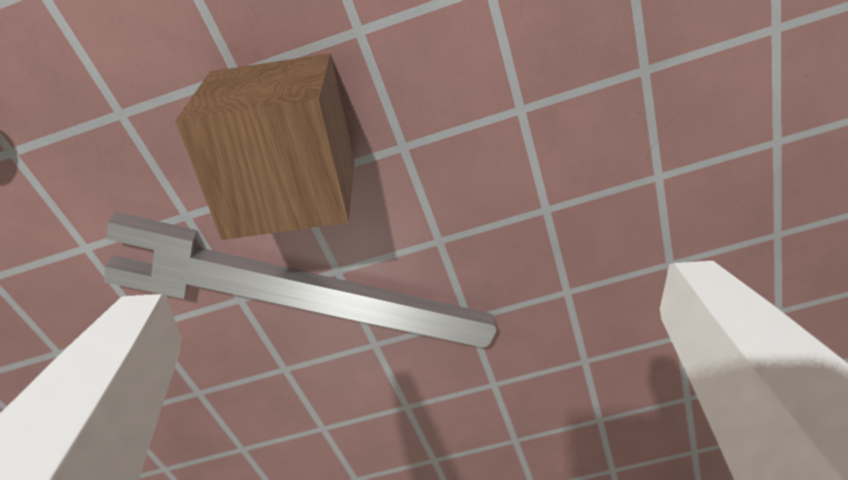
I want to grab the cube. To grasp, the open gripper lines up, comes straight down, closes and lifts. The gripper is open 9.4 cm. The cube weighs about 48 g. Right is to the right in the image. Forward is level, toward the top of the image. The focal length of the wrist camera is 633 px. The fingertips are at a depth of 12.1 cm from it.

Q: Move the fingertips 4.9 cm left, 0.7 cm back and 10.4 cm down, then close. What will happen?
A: It's held firmly, and lifts cleanly.

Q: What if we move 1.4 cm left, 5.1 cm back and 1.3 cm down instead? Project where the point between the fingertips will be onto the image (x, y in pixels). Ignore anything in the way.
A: [361, 426]

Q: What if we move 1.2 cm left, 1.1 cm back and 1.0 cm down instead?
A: [363, 310]

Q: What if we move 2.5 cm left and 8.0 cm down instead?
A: [326, 130]

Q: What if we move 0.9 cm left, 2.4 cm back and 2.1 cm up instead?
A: [377, 479]

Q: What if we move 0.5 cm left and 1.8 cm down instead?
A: [392, 248]

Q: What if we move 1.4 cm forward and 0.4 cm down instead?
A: [419, 228]

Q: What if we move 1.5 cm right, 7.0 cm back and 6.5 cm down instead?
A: [458, 337]

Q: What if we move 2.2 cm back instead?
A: [420, 381]
